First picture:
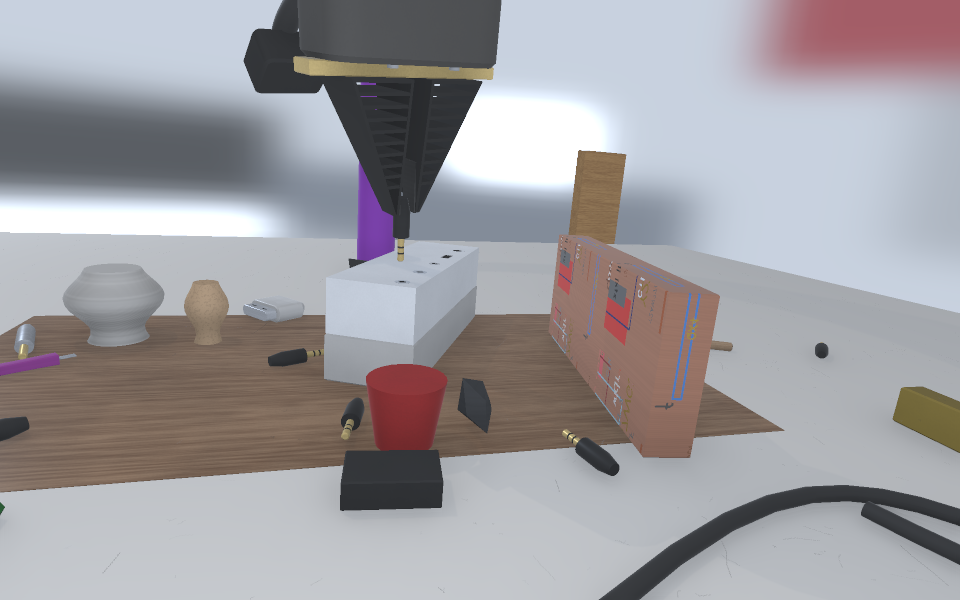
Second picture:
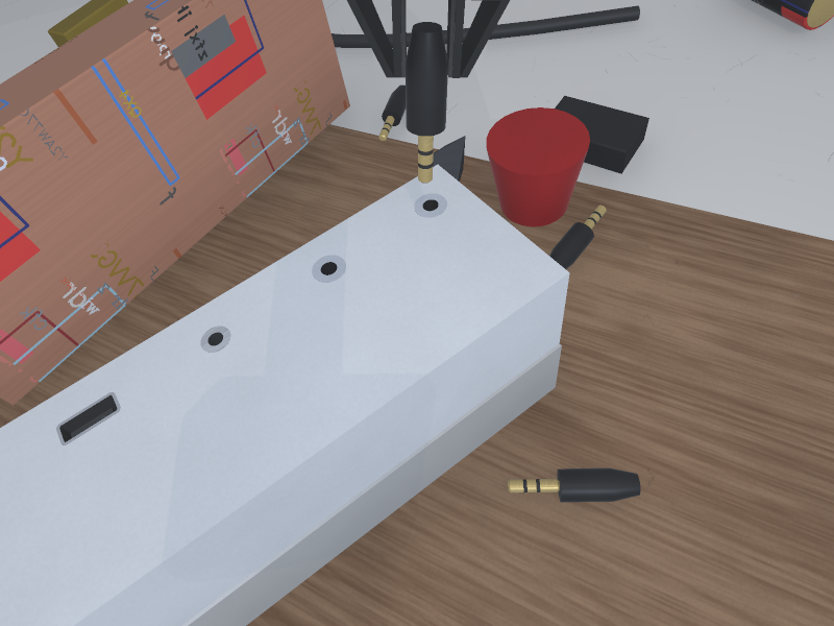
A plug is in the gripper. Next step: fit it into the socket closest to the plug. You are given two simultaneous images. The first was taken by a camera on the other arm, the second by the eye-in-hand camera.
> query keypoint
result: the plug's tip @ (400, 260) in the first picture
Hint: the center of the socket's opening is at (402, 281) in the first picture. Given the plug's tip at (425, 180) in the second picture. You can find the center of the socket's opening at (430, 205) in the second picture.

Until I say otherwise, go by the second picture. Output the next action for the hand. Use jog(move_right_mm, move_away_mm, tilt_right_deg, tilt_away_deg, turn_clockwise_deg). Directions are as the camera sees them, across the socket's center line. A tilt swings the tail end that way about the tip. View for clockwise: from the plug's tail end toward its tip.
jog(0.4, 2.7, -8, -9, 0)
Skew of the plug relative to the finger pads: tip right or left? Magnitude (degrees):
0 deg
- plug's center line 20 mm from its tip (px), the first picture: (401, 225)
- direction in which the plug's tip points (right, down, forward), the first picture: [-0.09, 0.90, 0.44]
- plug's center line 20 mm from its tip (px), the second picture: (426, 100)
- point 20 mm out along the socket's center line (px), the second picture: (420, 143)
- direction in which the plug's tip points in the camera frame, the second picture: [0.00, 0.69, 0.73]
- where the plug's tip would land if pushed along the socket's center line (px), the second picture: (430, 213)
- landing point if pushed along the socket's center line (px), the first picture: (399, 280)
